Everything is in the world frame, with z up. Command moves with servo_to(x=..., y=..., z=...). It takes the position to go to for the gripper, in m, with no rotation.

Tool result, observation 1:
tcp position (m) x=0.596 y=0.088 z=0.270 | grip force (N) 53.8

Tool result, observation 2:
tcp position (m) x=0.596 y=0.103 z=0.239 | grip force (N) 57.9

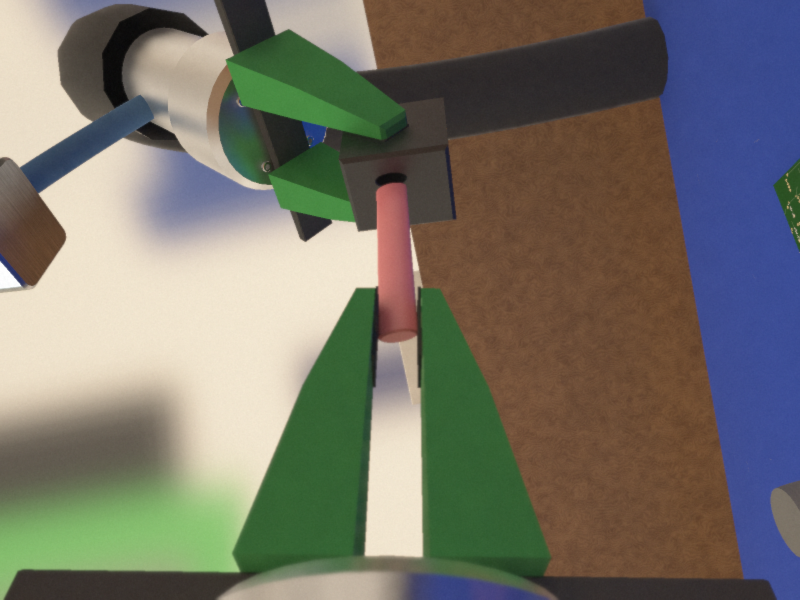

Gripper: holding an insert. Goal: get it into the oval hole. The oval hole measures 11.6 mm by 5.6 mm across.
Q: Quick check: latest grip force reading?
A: 57.9 N
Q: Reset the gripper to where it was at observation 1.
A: servo_to(x=0.596, y=0.088, z=0.270)
